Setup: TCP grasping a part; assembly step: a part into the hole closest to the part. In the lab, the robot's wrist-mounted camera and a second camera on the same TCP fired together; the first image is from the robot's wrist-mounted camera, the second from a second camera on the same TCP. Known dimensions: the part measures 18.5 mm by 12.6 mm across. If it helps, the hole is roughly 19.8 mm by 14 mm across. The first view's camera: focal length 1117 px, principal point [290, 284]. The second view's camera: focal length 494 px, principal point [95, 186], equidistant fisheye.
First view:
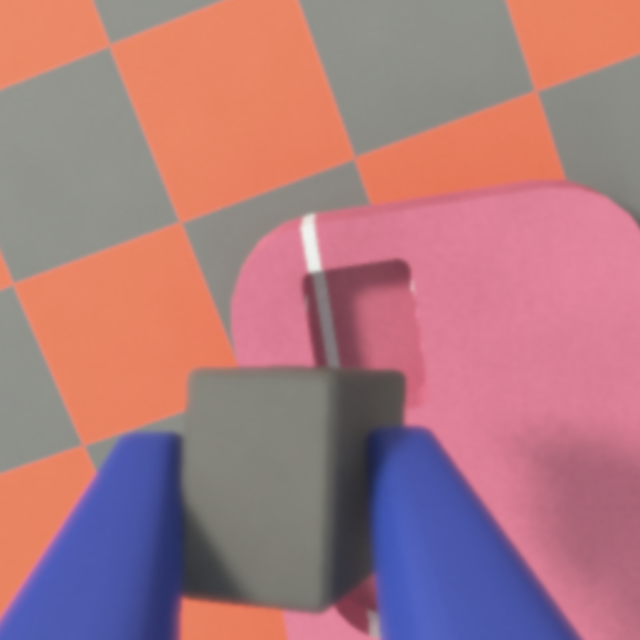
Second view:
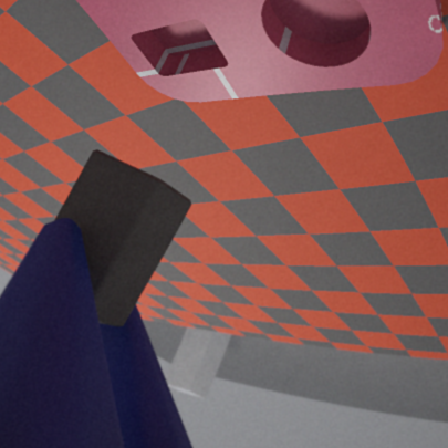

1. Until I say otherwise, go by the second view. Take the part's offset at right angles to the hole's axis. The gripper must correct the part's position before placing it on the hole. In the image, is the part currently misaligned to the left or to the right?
To the right
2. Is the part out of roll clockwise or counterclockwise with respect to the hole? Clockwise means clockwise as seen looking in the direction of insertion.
Clockwise
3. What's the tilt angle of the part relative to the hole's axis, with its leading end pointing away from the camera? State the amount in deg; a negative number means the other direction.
-22
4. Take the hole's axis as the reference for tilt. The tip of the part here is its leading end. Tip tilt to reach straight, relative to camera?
22° away from the camera.
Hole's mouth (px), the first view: [365, 340]
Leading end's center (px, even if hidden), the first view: [343, 458]
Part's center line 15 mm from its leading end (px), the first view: [300, 473]
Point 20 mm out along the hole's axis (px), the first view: [368, 388]
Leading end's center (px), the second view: [143, 174]
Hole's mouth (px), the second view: [178, 50]
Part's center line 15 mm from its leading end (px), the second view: [104, 243]
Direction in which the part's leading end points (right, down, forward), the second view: [0.49, -0.87, 0.00]
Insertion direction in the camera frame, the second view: [0.43, -0.82, 0.38]
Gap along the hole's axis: 32 mm
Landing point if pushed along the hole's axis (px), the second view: [197, 58]
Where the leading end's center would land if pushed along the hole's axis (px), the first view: [344, 367]
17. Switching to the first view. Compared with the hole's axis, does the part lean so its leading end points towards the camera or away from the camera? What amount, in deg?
17 degrees away
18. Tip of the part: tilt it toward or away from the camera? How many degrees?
Toward, 17°
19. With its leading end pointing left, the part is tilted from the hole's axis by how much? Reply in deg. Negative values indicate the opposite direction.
-14
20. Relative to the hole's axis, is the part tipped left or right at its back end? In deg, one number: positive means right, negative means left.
-14
